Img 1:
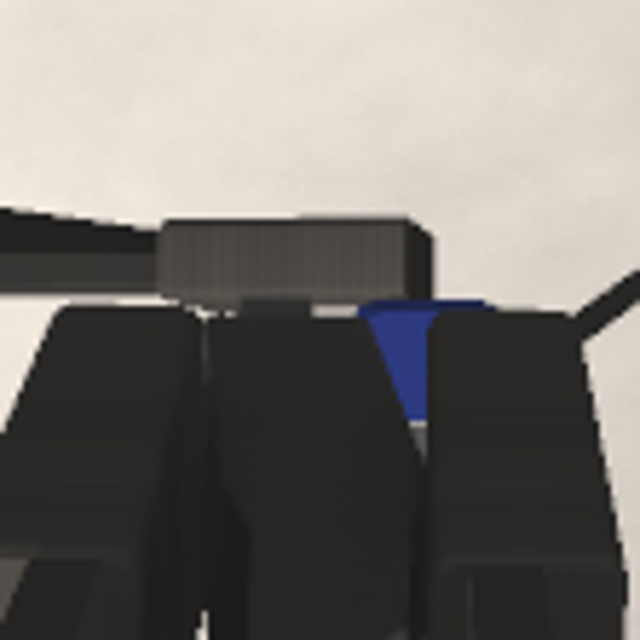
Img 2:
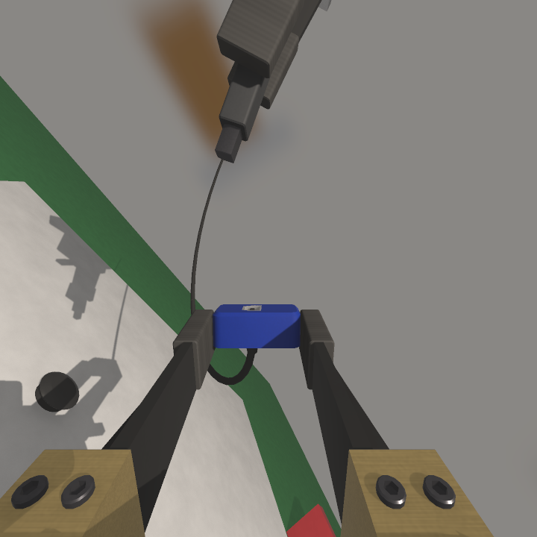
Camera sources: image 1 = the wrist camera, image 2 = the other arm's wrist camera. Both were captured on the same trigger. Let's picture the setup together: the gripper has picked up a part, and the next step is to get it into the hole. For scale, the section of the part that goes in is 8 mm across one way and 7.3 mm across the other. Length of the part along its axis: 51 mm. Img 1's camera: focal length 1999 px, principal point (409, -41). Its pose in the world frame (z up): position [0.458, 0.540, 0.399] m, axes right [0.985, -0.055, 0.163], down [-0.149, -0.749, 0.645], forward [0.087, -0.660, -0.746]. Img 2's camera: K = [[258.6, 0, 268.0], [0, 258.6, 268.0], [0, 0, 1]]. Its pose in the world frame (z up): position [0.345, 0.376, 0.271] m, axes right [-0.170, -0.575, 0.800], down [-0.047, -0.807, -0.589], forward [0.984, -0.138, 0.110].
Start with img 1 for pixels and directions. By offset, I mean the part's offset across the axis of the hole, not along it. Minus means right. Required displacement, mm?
-13 mm
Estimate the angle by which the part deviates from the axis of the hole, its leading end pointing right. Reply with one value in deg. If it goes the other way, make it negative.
-7
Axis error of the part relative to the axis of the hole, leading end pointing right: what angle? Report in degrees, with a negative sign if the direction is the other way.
-7
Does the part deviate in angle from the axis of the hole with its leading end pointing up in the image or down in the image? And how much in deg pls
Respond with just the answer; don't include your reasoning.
19 degrees up
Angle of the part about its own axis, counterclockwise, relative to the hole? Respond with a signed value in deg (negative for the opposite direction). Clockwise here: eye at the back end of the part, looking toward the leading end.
-2
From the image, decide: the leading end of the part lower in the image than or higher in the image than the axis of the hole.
higher
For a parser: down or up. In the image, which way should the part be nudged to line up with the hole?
down
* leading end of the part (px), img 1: (273, 340)
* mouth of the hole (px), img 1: (427, 462)
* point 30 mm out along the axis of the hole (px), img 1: (431, 466)
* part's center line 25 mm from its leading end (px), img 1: (295, 443)
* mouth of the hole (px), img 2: (251, 308)
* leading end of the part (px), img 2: (224, 156)
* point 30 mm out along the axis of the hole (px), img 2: (251, 247)
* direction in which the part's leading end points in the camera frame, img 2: [-0.33, 0.94, -0.04]
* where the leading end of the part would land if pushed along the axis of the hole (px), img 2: (226, 315)
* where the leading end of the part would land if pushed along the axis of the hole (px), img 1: (311, 368)
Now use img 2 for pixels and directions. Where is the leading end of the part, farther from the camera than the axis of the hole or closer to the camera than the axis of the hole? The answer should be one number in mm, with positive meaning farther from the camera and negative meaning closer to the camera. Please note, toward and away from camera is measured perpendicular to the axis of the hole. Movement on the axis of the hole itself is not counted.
-12
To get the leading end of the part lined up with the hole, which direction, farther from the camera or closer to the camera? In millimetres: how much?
12 mm farther
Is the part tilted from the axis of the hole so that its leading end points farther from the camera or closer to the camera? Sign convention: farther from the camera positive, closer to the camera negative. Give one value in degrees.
-5
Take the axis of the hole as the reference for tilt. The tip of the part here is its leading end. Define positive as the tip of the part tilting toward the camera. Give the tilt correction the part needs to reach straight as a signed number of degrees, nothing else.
-5
